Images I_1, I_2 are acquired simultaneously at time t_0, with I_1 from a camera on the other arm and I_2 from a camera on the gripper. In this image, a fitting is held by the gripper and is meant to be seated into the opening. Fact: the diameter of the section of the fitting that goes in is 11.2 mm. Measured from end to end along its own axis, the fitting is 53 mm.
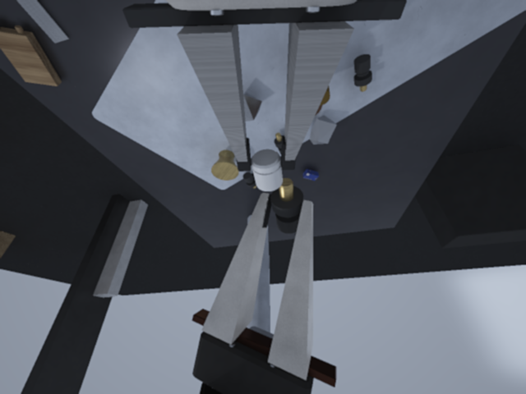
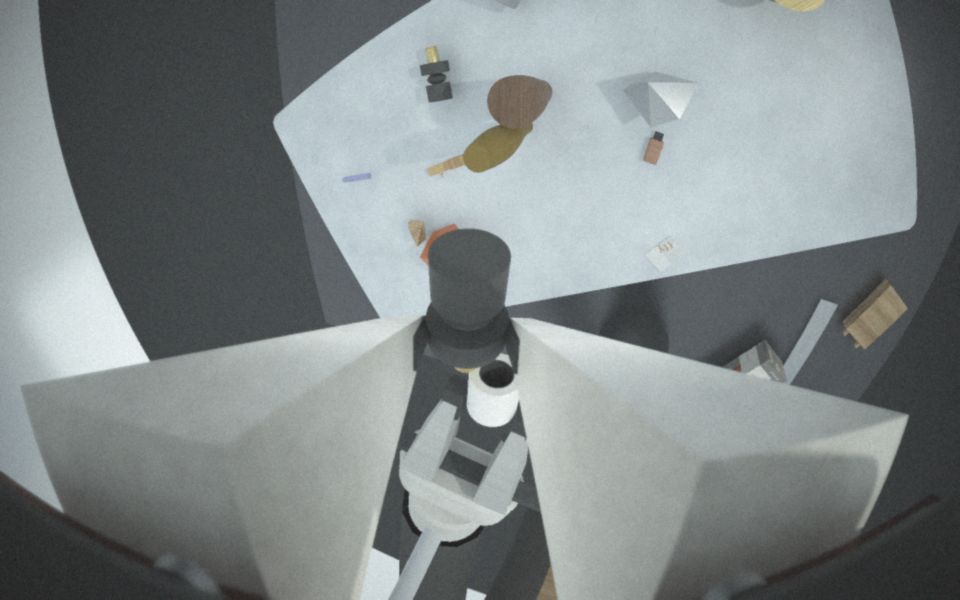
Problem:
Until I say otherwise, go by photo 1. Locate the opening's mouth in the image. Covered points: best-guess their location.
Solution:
(269, 181)

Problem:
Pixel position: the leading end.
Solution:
(285, 182)

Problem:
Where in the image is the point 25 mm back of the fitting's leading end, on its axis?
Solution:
(287, 203)

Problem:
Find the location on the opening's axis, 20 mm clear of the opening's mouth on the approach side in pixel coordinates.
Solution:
(272, 198)

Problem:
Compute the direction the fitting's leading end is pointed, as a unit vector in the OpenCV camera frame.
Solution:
[-0.14, -0.69, -0.71]

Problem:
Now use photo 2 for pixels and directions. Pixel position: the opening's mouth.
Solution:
(496, 373)

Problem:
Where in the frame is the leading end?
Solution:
(465, 361)

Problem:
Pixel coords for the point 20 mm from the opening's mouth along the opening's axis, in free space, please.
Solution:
(502, 339)

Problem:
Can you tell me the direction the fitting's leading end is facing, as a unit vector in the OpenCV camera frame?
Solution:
[-0.05, 0.68, 0.74]

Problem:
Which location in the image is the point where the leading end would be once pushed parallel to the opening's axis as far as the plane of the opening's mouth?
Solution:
(465, 364)

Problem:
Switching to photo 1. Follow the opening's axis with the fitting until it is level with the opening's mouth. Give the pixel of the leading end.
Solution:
(285, 180)

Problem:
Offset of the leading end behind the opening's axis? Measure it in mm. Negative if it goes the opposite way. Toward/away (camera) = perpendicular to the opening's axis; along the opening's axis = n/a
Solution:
-1.2

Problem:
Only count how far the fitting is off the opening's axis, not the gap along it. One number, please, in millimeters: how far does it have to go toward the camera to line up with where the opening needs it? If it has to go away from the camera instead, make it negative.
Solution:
-1.2 mm

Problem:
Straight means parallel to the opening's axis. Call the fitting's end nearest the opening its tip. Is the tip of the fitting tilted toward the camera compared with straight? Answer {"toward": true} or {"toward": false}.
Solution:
{"toward": false}

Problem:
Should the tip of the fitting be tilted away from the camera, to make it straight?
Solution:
No
